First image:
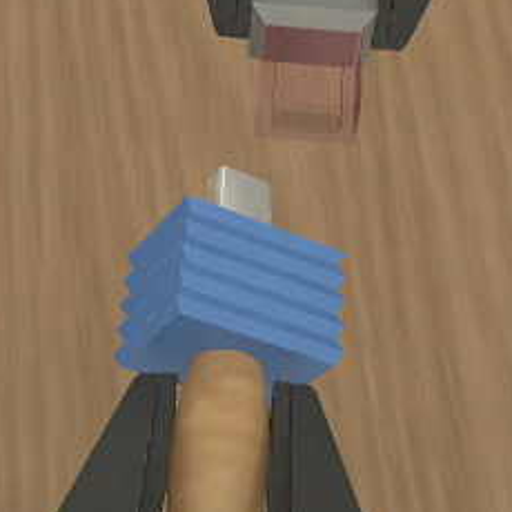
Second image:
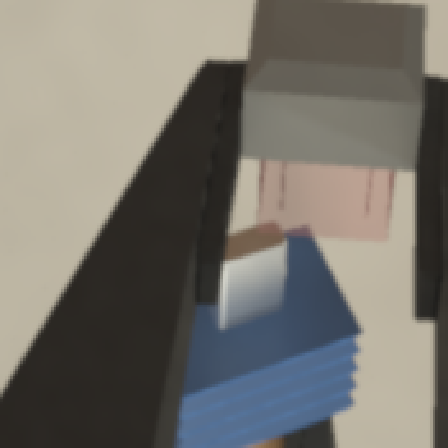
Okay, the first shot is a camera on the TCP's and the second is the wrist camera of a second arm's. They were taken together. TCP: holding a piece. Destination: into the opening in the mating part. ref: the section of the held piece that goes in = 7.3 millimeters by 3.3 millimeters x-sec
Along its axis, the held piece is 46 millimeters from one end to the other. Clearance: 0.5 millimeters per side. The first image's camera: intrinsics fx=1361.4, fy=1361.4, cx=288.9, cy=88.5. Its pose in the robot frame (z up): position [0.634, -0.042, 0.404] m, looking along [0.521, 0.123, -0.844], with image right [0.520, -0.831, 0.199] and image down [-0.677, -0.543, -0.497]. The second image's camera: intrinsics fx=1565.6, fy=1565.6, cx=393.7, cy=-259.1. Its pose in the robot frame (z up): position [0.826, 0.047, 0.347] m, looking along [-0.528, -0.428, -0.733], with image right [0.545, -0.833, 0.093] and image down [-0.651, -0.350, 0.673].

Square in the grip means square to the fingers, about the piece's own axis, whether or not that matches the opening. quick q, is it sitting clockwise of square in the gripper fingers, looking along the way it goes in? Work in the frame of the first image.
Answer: yes
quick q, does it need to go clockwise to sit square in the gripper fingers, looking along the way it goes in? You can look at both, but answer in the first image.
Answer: no
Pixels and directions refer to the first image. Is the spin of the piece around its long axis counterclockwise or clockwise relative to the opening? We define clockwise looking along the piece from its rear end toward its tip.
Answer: Clockwise
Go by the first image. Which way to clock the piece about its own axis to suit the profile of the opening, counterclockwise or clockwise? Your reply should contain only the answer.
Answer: Counterclockwise
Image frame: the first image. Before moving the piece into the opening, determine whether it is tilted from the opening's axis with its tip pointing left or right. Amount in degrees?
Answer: 0°
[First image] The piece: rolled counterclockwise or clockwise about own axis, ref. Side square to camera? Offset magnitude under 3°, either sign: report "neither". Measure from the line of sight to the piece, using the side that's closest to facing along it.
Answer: Clockwise
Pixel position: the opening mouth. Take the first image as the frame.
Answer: [306, 122]
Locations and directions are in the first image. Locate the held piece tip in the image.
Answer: [241, 181]
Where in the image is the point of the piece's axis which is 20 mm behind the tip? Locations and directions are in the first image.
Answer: [229, 335]
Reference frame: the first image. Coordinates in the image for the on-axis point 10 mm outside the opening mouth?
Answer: [302, 196]
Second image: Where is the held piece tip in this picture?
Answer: [249, 241]
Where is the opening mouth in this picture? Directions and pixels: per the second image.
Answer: [324, 200]
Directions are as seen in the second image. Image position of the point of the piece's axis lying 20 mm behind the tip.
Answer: [243, 366]
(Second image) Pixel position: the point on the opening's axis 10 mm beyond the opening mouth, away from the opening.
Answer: [319, 261]
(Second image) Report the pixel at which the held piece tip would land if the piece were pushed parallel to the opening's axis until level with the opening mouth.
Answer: [250, 190]
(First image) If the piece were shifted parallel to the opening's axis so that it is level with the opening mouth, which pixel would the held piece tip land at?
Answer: [246, 120]
